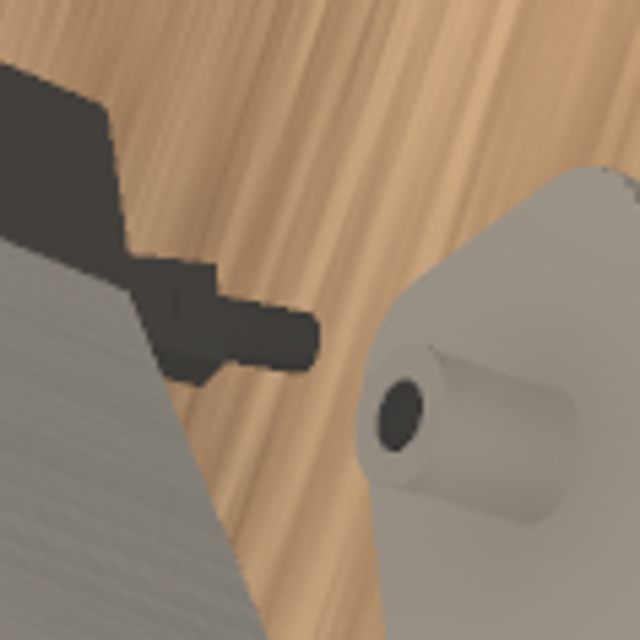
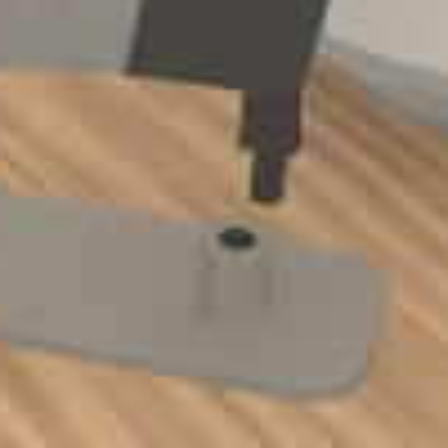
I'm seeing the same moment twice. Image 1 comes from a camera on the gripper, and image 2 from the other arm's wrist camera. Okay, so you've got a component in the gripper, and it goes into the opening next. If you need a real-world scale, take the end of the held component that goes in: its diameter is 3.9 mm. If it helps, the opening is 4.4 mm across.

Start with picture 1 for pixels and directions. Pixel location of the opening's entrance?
x=399, y=415
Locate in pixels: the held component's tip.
x=305, y=343
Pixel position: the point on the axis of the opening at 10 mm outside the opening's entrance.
x=261, y=376
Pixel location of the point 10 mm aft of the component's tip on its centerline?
x=156, y=315
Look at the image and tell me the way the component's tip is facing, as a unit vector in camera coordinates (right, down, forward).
[0.92, 0.20, 0.33]
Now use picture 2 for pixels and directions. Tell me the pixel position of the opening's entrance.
x=237, y=239
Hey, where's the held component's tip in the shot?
x=267, y=197
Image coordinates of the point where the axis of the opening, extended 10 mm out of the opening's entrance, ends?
x=240, y=168
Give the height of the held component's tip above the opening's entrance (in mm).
6.4 mm
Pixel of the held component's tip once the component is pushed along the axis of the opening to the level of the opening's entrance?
x=265, y=243
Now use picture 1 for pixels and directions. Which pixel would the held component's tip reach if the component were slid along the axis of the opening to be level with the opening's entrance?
x=391, y=368
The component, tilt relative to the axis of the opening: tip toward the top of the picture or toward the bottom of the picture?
up
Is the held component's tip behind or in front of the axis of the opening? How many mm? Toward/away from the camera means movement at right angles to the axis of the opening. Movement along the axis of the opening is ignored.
behind, 2.1 mm
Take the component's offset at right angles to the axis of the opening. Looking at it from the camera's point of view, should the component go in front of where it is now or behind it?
front
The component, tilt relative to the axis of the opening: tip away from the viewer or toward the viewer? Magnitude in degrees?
toward, 4 degrees
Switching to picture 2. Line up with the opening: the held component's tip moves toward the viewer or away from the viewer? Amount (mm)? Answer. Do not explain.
away, 0.5 mm
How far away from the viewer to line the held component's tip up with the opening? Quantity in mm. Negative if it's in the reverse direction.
0.5
